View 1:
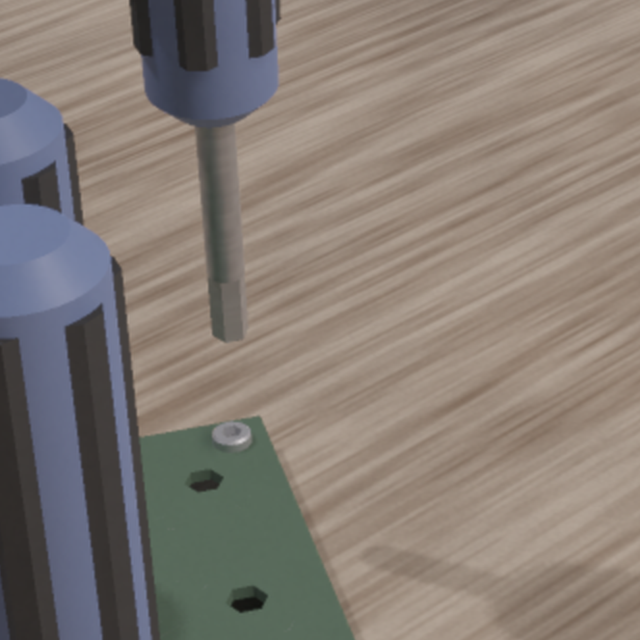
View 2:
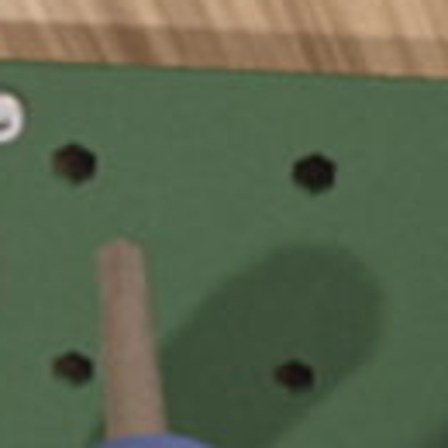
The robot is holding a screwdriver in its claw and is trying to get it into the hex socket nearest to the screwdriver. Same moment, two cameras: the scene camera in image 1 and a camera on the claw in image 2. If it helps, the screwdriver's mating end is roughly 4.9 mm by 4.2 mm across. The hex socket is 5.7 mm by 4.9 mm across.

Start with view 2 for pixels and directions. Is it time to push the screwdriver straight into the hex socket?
No. Swing the screwdriver's tail end 6° to the left, pivoting on its tip. Roll it 2° clockwise, as seen from its tail end. Shift the screwdriver 0.56 cm to the left and 0.46 cm away from the viewer. Then slide it straight in.
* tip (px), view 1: [230, 333]
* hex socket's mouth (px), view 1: [204, 480]
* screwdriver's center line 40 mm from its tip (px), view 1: [210, 68]
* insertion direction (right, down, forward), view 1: [0.06, 0.86, 0.50]
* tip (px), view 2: [118, 259]
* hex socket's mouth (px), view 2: [73, 165]
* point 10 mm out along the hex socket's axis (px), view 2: [67, 208]
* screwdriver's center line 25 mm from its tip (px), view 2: [135, 416]
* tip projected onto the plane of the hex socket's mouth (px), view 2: [128, 133]
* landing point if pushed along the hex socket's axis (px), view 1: [242, 500]
